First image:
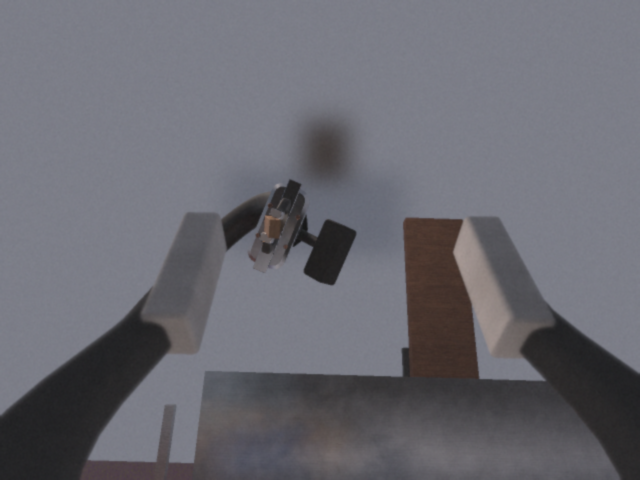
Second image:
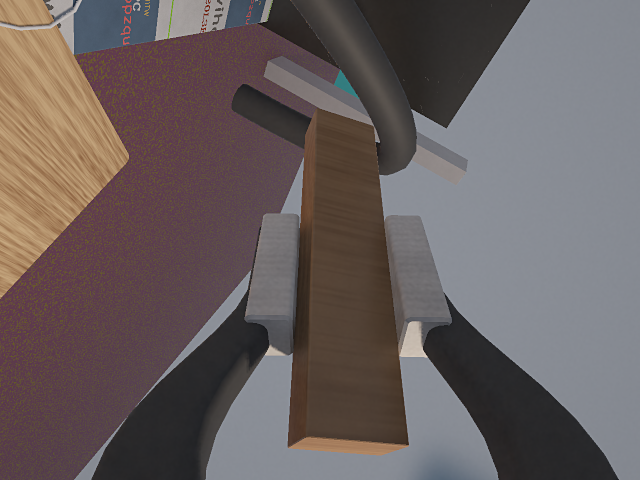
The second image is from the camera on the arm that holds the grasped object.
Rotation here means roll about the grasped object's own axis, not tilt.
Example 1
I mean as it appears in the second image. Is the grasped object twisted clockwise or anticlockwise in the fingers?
clockwise

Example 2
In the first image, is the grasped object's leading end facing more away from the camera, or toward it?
toward

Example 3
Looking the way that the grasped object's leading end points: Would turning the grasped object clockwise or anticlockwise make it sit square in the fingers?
anticlockwise
